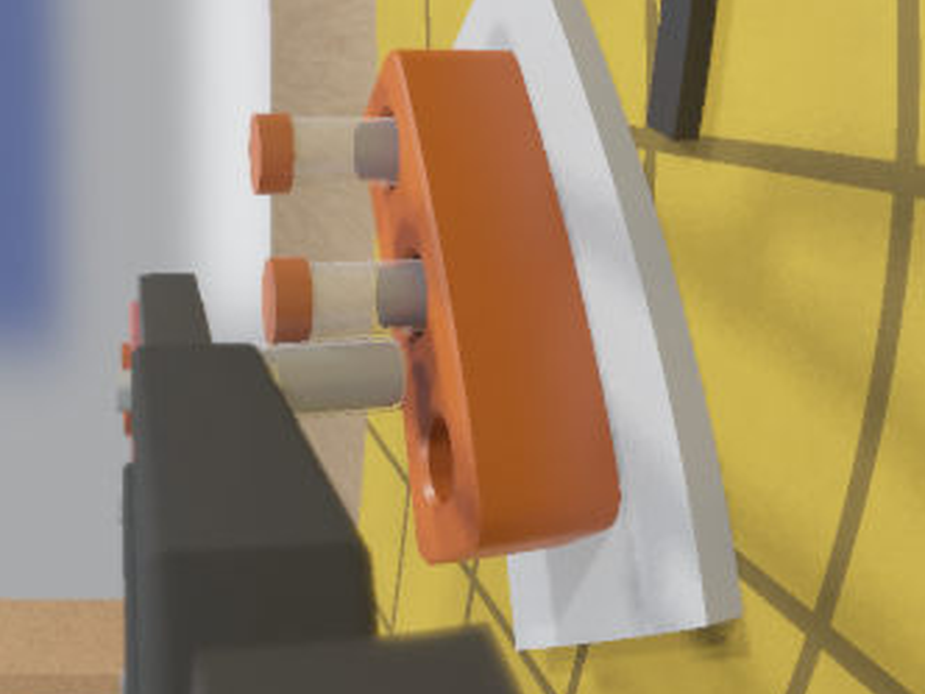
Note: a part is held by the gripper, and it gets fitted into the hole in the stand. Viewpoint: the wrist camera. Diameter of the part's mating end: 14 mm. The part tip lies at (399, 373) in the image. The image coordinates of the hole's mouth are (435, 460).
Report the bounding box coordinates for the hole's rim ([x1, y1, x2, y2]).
[421, 417, 450, 504]
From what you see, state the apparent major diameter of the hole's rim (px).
87 px
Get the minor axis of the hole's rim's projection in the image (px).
29 px
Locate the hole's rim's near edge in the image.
(450, 461)
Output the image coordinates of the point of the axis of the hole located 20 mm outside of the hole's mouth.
(327, 469)
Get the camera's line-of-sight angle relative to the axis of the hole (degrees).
71°
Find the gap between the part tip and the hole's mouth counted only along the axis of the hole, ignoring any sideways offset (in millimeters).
5 mm
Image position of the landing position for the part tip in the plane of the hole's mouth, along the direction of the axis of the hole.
(426, 371)
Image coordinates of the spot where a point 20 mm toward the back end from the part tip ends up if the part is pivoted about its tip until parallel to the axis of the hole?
(292, 379)
